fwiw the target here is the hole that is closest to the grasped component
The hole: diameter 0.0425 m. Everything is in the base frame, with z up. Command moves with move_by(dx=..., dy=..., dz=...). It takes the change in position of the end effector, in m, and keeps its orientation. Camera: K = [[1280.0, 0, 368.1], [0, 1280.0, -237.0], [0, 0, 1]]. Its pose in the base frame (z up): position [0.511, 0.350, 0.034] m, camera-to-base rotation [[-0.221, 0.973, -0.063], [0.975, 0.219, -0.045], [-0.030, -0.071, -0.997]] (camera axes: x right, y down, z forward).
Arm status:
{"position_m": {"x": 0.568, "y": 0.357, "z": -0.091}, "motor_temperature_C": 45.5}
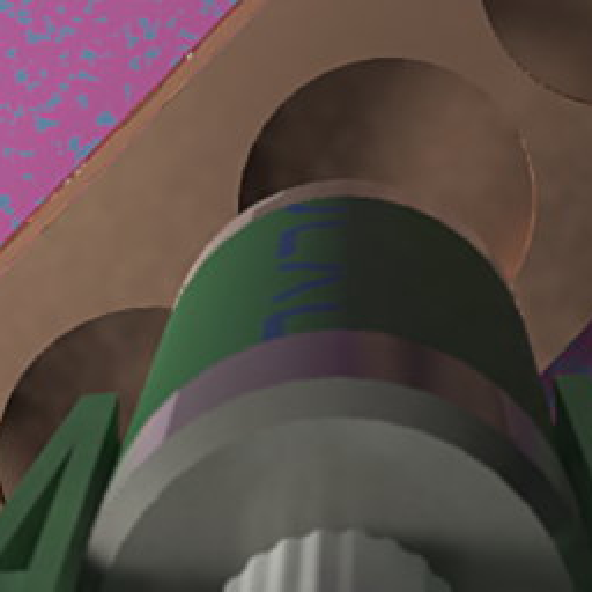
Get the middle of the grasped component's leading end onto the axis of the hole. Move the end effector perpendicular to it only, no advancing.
move_by(dx=-0.005, dy=0.007, dz=0.000)

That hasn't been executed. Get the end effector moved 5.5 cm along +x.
move_by(dx=0.055, dy=0.000, dz=0.000)
